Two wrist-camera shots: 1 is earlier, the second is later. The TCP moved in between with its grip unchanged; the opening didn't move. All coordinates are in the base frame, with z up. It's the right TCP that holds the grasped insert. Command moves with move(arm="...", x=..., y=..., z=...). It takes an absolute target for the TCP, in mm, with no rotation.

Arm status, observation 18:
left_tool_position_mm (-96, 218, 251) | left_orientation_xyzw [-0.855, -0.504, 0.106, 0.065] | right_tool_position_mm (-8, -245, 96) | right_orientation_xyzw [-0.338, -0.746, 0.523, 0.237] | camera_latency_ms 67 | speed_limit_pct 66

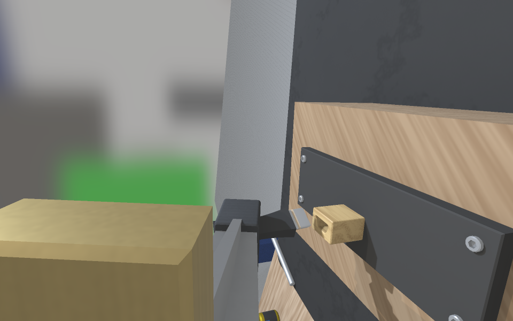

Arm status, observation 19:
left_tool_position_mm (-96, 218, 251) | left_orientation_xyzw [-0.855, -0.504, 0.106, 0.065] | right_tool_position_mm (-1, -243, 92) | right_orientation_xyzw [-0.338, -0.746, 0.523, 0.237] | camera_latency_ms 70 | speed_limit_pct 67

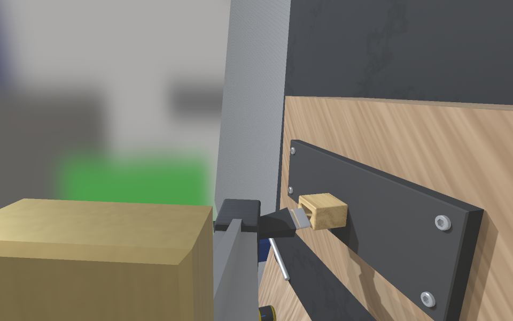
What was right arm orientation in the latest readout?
[-0.338, -0.746, 0.523, 0.237]
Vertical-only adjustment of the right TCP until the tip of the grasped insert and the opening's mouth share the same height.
move(arm="right", x=-1, y=-243, z=92)
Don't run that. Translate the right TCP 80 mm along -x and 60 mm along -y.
move(arm="right", x=-81, y=-303, z=92)
